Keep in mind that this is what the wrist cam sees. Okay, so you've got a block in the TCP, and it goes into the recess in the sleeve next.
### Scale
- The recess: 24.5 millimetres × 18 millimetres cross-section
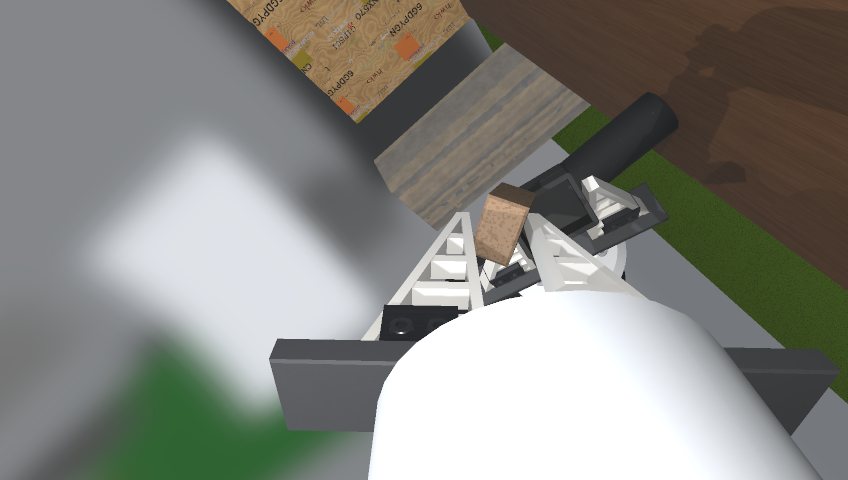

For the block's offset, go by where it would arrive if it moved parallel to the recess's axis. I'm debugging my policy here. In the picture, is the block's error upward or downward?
Upward
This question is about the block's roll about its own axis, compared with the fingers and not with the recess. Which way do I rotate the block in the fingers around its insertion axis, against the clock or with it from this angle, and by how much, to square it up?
Against the clock, 15.8°
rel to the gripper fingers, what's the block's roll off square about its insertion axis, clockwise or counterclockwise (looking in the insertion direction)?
clockwise
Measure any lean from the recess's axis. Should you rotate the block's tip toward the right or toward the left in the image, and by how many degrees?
Toward the left, 5.8°
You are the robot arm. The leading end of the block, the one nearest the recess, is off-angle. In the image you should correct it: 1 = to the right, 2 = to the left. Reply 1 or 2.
2
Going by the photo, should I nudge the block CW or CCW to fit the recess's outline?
Nudge it 40.0° CW.
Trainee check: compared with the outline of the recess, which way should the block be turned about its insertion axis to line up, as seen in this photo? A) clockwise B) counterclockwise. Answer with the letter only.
A
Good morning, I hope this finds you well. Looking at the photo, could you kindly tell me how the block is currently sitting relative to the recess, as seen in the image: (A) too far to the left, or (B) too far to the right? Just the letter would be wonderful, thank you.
A
